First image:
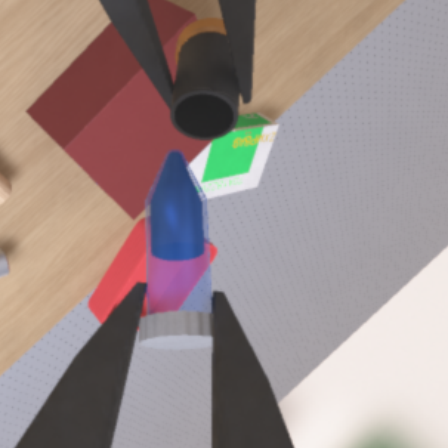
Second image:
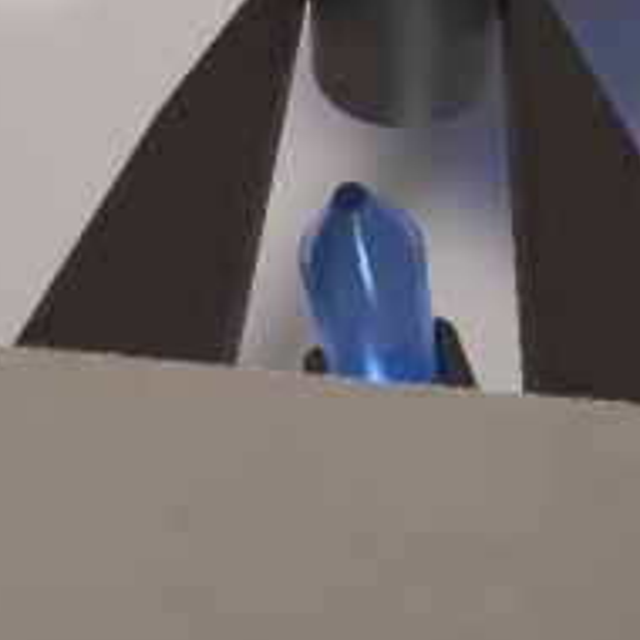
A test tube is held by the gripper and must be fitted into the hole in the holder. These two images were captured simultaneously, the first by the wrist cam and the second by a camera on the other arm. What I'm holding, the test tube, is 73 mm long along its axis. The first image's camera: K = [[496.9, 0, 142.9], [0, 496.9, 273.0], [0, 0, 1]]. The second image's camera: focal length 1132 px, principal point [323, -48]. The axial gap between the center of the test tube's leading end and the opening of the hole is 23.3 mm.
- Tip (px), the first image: [174, 152]
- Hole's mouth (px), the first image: [203, 116]
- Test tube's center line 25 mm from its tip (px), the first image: [176, 213]
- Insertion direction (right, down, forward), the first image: [0.14, -0.89, 0.44]
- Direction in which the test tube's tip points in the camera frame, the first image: [-0.01, -0.95, 0.30]
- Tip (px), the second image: [349, 196]
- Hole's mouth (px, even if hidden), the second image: [401, 62]
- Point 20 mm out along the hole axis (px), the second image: [399, 151]
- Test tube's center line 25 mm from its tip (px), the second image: [364, 267]
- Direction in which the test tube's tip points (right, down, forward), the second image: [-0.12, -0.67, -0.74]
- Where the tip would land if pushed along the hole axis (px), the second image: [349, 92]
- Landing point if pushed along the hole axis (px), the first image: [180, 107]

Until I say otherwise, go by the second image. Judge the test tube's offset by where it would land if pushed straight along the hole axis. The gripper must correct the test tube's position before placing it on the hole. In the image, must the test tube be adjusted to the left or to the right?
To the right

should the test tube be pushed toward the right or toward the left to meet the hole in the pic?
toward the right

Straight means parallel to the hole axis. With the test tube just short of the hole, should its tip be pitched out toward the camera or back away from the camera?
Back away from the camera

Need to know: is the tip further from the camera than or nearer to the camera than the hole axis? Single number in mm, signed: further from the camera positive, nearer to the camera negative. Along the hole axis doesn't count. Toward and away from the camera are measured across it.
-6.8

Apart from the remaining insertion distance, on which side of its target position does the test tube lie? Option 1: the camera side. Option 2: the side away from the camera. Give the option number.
1

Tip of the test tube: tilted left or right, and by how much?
Left by 5°
